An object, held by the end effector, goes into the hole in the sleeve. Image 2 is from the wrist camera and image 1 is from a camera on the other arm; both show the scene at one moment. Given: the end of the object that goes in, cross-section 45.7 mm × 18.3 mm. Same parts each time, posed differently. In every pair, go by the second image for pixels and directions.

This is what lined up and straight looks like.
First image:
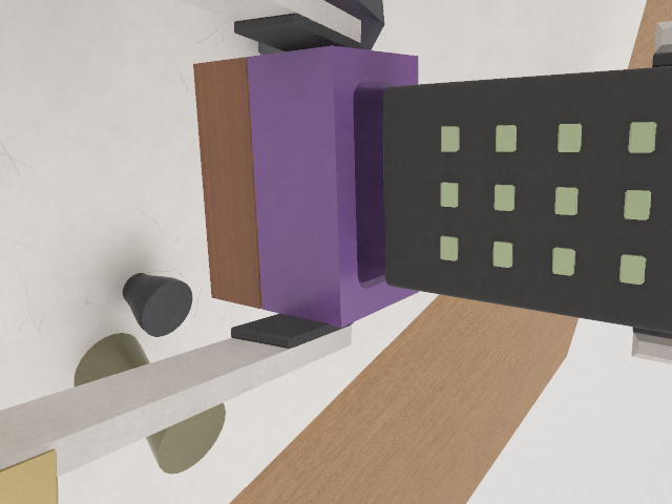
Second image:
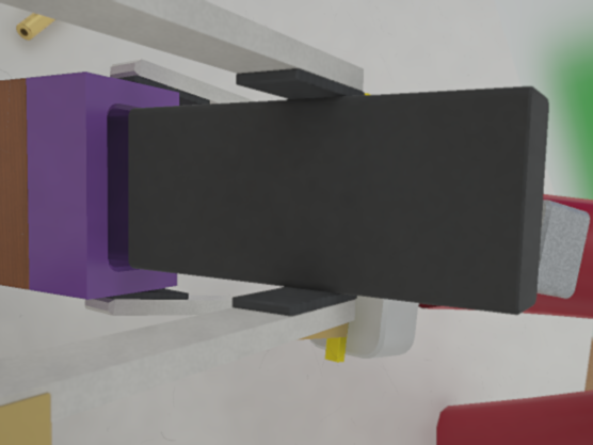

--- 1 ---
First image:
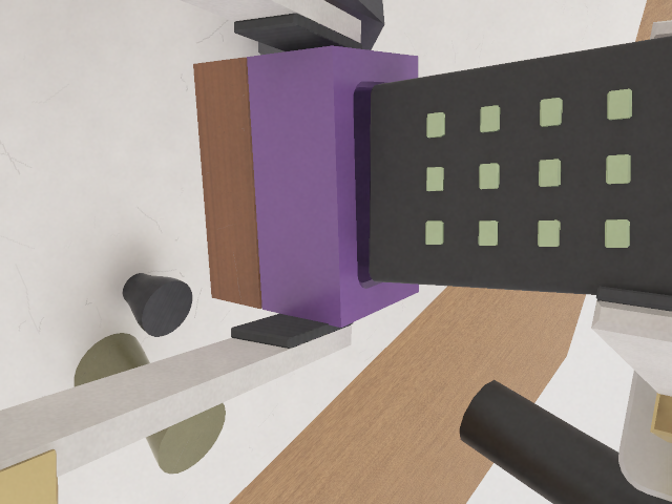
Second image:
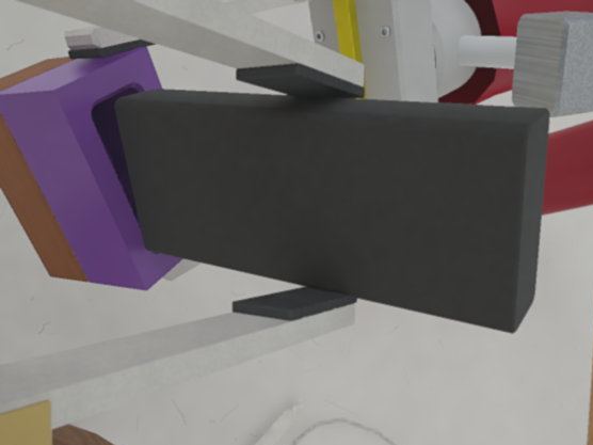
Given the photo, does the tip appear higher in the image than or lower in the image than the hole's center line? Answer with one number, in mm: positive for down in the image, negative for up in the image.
0.0
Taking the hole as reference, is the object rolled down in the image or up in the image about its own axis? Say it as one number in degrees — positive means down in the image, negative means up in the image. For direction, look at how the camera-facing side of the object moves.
-10
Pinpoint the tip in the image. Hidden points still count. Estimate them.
(152, 171)
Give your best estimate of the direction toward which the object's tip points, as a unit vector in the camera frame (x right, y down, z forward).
[-0.86, -0.17, 0.48]

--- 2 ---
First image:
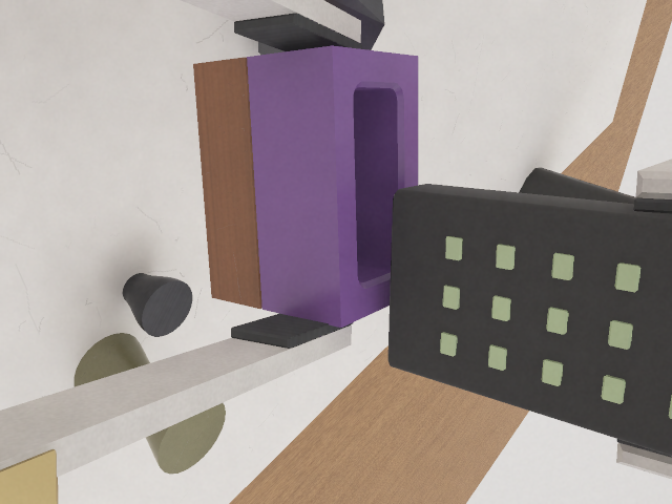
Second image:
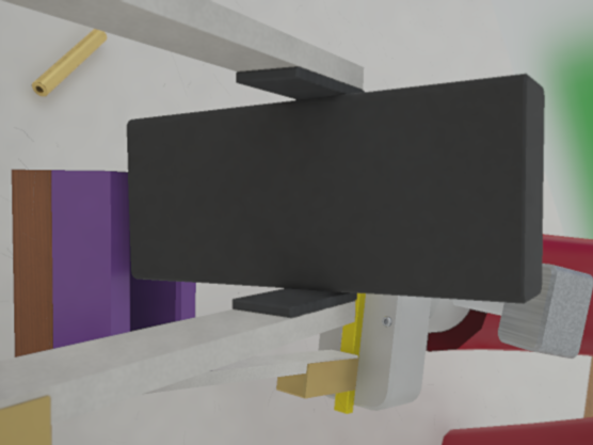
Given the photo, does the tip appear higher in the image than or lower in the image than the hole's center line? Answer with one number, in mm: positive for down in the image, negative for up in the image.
-22.5
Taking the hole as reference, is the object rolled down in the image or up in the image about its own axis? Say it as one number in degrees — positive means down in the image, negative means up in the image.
0
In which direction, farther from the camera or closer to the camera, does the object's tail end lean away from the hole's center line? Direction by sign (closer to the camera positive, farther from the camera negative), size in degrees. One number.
0
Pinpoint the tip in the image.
(151, 200)
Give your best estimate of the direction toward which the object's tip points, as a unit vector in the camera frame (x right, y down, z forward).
[-0.87, -0.03, 0.49]

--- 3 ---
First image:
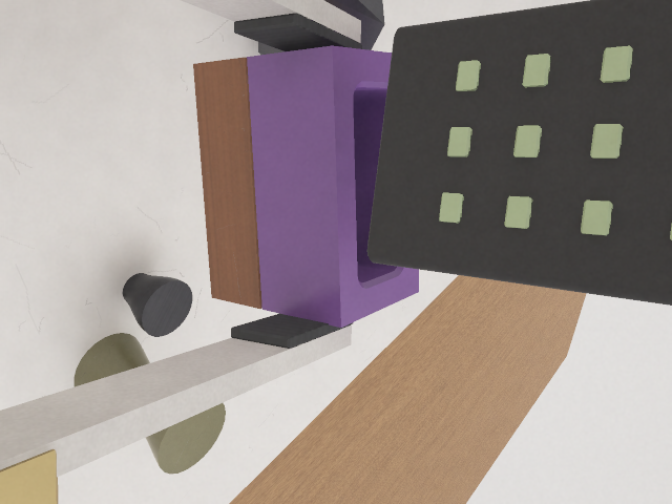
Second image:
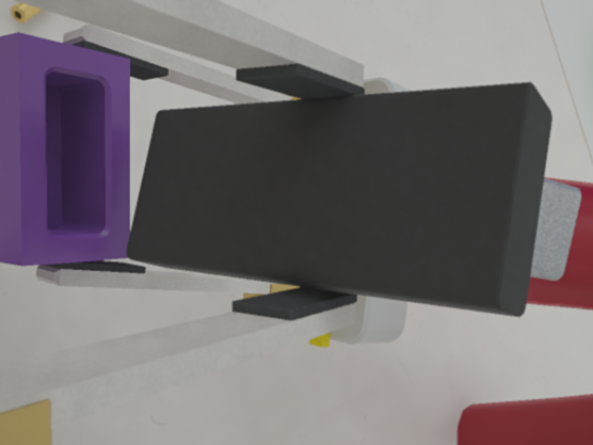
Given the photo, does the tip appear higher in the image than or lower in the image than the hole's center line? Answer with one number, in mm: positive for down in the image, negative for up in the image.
9.8
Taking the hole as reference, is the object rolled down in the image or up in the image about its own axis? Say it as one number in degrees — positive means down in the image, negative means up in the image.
-15
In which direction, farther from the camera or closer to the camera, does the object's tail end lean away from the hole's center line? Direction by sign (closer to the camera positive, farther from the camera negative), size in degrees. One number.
0
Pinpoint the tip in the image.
(164, 190)
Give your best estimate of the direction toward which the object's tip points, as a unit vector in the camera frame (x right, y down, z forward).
[-0.83, -0.08, 0.56]

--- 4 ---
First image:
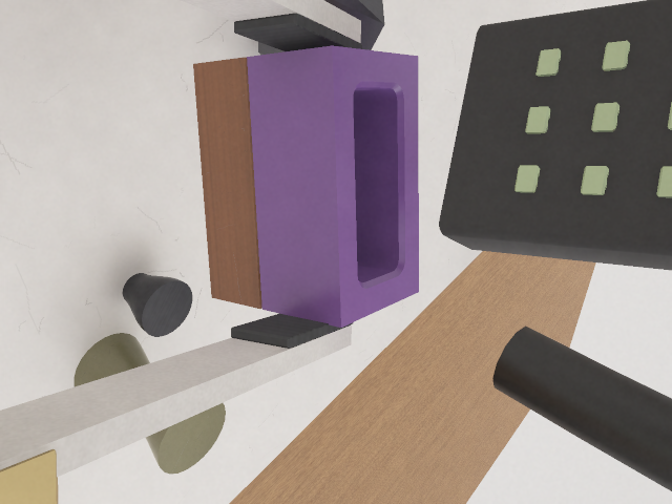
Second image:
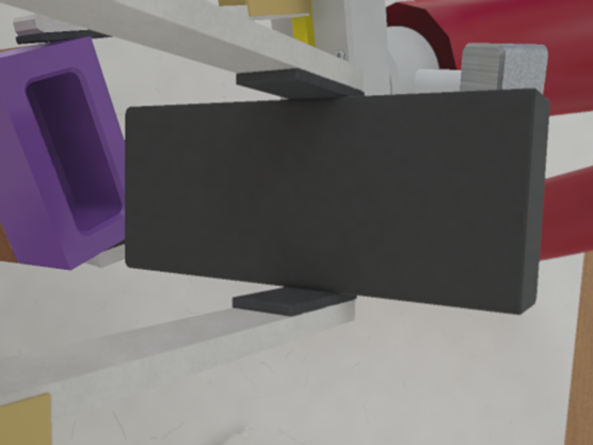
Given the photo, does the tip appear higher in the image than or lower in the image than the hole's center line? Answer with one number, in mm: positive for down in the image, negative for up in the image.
10.2
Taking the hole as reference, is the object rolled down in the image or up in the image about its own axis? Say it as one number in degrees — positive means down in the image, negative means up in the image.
-23
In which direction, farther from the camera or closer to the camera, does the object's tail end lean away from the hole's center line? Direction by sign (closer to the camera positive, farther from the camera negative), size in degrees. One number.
-2
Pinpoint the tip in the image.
(147, 188)
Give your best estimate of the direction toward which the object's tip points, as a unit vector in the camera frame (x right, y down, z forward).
[-0.88, -0.08, 0.46]

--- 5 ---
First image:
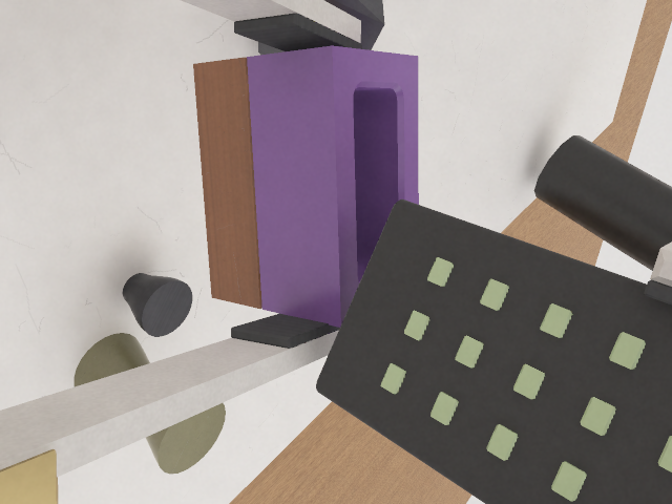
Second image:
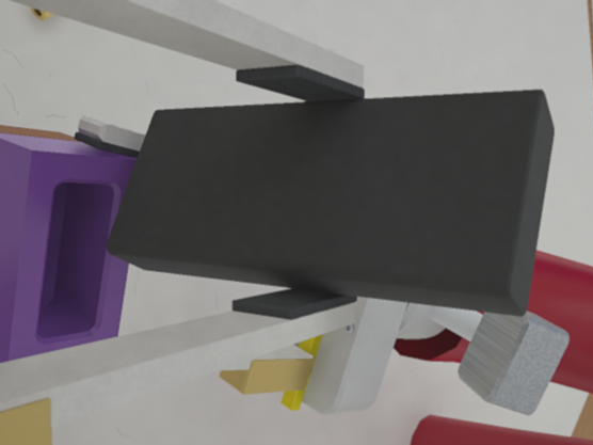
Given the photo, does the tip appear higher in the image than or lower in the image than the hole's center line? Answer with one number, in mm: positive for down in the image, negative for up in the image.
-27.8
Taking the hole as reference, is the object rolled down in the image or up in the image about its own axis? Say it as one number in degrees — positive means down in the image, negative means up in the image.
-24
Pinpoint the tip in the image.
(151, 190)
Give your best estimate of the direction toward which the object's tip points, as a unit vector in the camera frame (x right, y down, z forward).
[-0.87, -0.08, 0.48]
